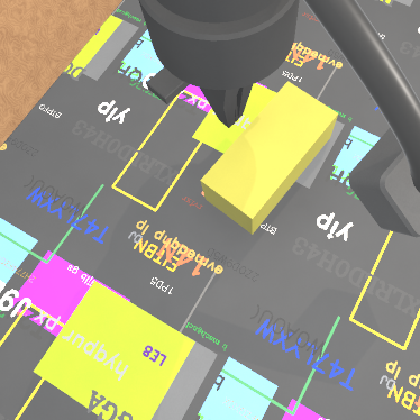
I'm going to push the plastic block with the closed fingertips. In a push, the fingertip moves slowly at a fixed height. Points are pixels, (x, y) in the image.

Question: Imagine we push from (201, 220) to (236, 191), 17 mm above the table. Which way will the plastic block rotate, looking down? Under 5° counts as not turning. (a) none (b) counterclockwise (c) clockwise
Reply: a
